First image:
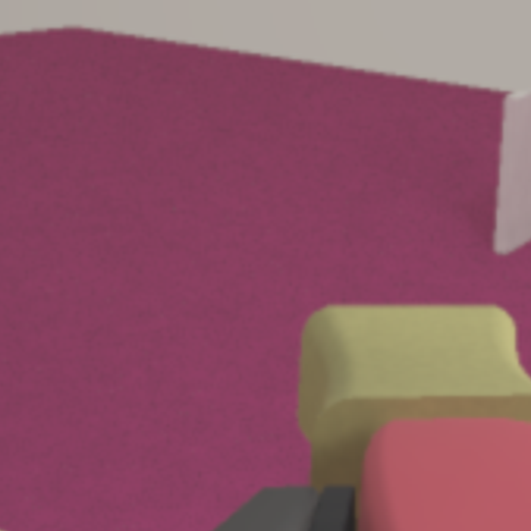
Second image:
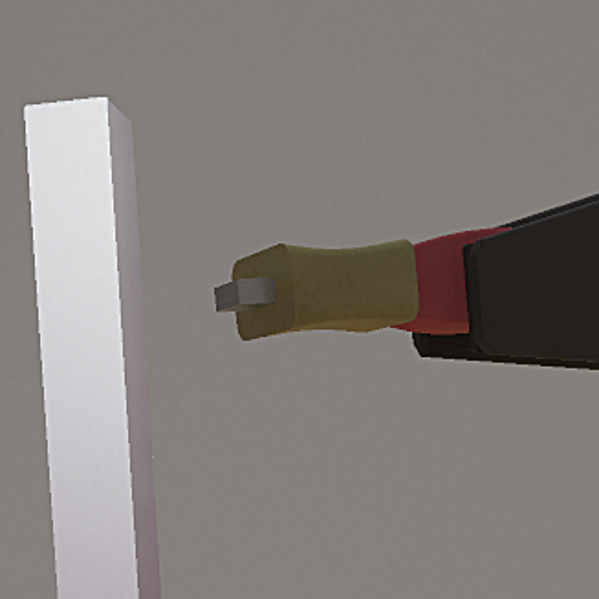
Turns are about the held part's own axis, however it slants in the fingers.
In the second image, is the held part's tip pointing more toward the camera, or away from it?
Toward

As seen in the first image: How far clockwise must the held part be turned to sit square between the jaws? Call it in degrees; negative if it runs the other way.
-5

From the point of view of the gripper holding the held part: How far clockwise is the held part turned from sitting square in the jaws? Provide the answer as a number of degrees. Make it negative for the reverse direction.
+5

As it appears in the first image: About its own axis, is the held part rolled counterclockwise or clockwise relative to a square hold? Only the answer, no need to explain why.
Clockwise
